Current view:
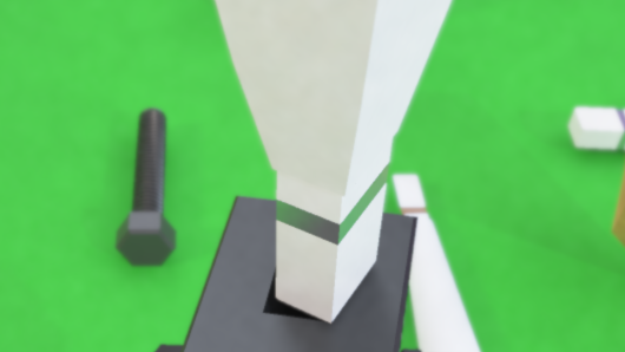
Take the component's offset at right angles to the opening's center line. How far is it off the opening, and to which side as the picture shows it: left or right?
1.6 mm to the right
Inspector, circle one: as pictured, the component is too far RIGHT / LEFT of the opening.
Right
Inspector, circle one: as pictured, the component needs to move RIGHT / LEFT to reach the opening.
Left
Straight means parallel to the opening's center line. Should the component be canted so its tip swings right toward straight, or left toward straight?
Right
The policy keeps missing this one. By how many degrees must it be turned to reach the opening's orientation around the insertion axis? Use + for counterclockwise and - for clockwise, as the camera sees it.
19°
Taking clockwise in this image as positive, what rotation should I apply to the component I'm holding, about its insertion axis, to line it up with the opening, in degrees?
-19°
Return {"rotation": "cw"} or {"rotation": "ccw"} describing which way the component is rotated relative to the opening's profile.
{"rotation": "cw"}
